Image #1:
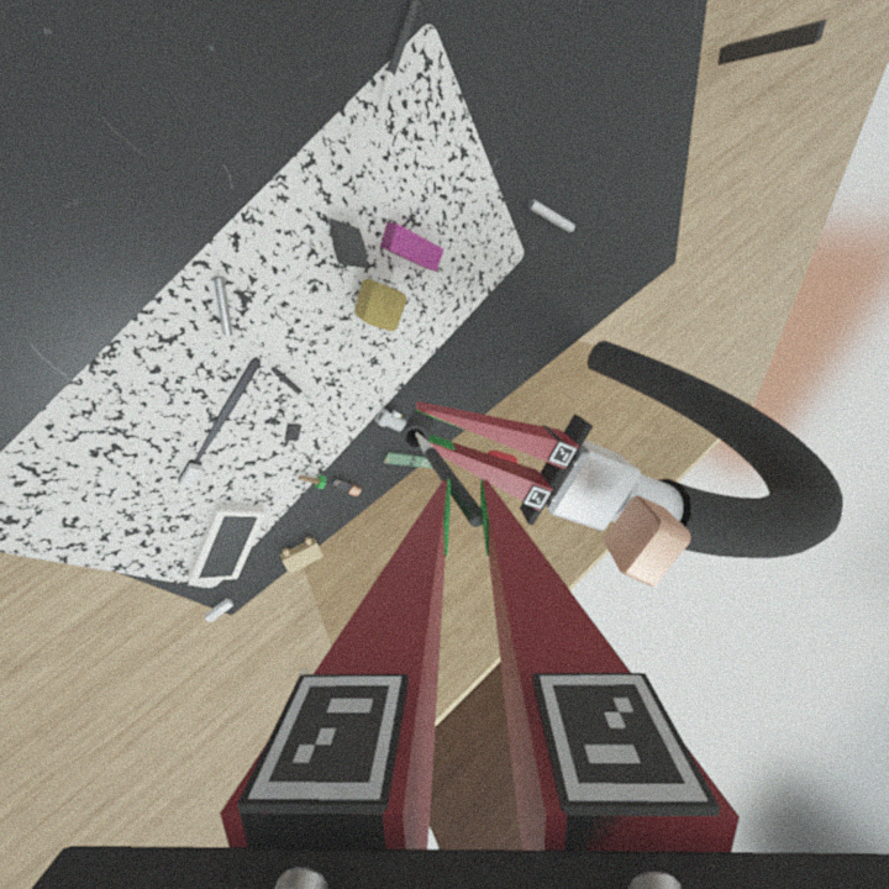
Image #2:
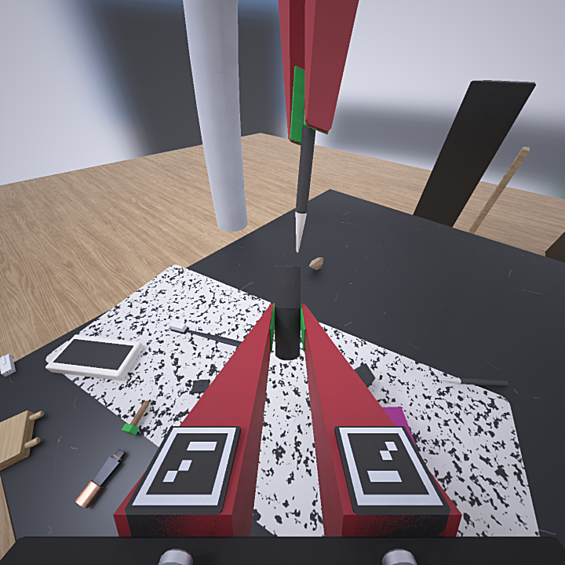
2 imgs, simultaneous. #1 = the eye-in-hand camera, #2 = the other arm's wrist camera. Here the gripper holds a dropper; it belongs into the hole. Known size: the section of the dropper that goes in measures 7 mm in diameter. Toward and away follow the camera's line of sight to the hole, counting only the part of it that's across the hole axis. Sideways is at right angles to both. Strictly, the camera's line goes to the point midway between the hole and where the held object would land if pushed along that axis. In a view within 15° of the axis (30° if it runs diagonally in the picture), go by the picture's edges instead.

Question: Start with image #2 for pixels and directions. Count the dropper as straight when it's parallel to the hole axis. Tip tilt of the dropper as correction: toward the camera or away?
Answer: As correction, the tip should be tilted 23° toward the camera.
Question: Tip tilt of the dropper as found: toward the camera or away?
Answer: As found, the tip is tilted 23° away from the camera.
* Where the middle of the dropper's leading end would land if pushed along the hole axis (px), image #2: [297, 265]
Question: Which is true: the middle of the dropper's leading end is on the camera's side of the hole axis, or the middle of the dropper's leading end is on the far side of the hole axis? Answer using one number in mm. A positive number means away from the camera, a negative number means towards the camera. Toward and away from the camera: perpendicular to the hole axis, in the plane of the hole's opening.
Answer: +0.6
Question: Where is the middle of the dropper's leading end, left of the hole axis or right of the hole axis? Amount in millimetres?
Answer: 6.6 mm right
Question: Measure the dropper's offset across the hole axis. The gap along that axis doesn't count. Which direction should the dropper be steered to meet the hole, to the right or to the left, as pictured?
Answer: It should be steered to the left.
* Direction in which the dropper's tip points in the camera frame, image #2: [-0.07, 0.89, 0.45]
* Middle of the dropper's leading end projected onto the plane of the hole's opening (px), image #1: [418, 428]
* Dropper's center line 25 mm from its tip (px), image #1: [429, 451]
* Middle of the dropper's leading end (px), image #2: [297, 251]
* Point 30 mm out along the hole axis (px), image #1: [408, 456]
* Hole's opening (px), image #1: [415, 438]
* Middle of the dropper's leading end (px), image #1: [416, 433]
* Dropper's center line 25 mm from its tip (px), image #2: [301, 213]
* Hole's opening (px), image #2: [287, 265]
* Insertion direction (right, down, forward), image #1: [0.02, -0.32, 0.95]
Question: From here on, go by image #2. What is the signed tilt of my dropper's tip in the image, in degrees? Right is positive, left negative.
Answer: -4°
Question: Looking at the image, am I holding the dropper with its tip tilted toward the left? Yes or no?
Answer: Yes
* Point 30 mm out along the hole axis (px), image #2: [287, 220]
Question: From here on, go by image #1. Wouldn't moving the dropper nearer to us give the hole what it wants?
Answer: No
